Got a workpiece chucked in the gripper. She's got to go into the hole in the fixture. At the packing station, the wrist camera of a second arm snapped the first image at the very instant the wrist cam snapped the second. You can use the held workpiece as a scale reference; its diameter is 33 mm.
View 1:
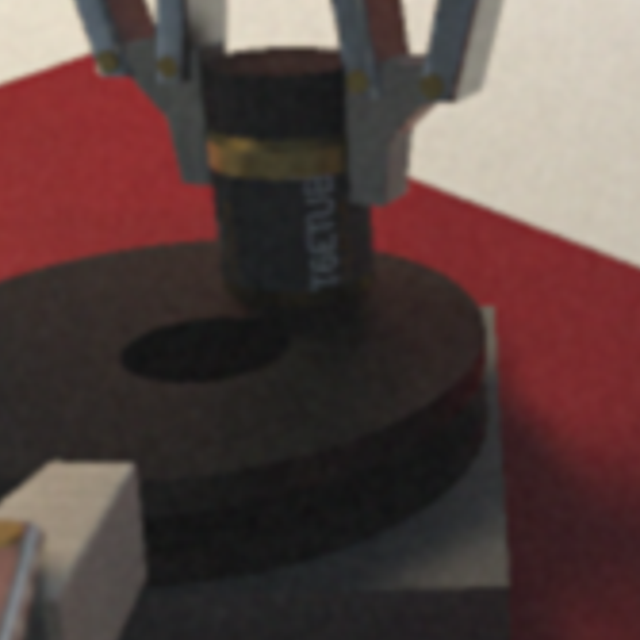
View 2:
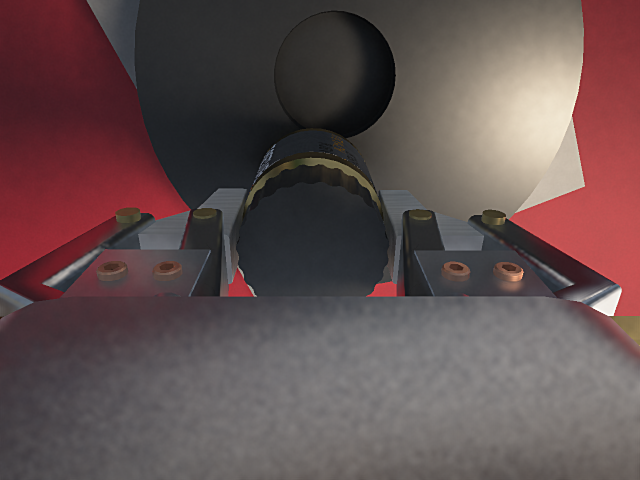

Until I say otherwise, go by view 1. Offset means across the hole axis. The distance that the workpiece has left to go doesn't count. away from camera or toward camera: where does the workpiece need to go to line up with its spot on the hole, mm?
toward camera, 21.0 mm

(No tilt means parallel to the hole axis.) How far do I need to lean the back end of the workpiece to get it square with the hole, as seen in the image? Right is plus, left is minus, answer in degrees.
-2°

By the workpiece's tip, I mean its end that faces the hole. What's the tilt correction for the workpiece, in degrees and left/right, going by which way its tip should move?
2° right

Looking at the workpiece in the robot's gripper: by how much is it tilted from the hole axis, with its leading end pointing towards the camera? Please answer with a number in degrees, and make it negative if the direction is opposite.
1

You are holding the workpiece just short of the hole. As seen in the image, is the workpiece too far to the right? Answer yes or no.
Yes

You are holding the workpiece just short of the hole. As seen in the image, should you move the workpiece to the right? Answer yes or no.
No
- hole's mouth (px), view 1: [205, 348]
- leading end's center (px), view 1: [300, 289]
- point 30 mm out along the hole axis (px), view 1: [182, 201]
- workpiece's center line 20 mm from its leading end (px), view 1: [292, 197]
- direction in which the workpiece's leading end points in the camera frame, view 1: [0.01, 0.84, 0.54]
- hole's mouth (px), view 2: [335, 78]
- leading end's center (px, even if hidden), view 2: [313, 181]
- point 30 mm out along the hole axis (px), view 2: [342, 89]
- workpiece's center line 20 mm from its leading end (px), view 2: [313, 206]
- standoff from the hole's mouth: 2.8 mm
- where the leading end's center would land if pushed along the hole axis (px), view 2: [313, 179]
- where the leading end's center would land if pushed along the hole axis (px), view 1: [301, 301]

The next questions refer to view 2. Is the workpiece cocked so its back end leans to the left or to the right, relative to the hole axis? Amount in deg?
1° left

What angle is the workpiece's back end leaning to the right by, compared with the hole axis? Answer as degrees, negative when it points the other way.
-1
